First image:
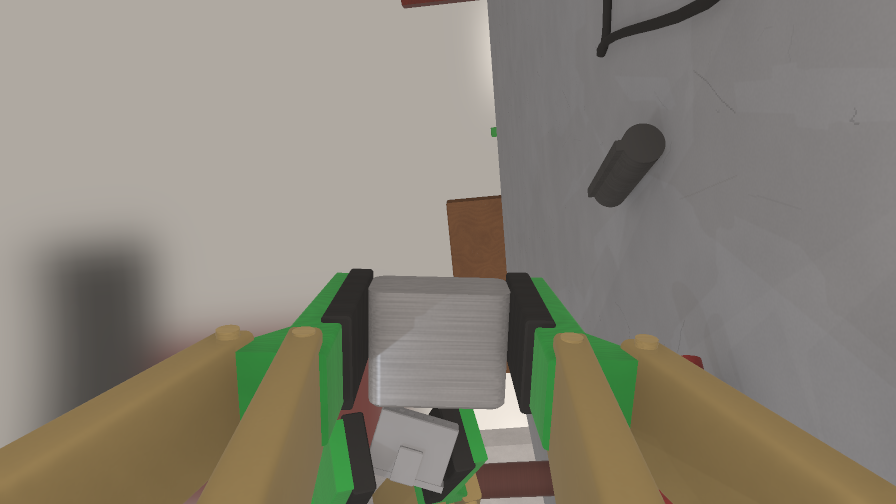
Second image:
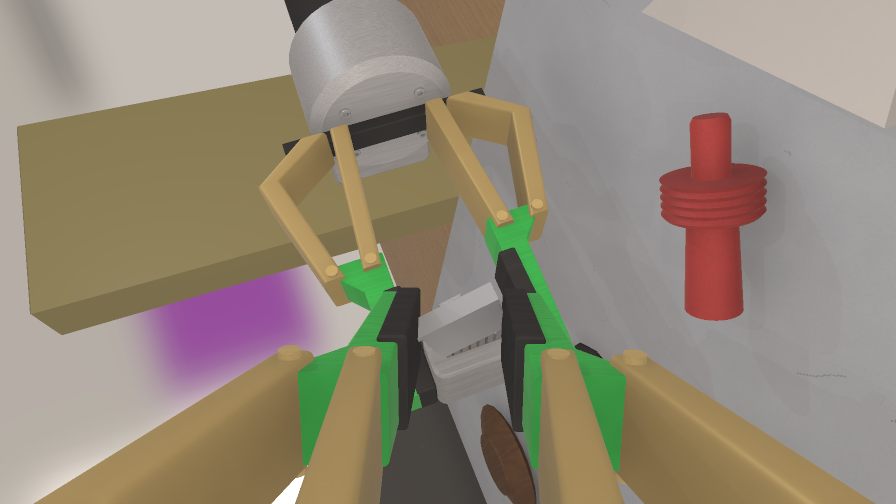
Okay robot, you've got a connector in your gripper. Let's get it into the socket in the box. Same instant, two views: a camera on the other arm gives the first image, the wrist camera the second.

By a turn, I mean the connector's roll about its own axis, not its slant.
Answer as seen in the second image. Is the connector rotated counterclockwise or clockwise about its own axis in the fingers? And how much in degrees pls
21.8° counterclockwise
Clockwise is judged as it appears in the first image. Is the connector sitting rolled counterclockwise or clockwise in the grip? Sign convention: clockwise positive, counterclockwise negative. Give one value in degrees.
21.8
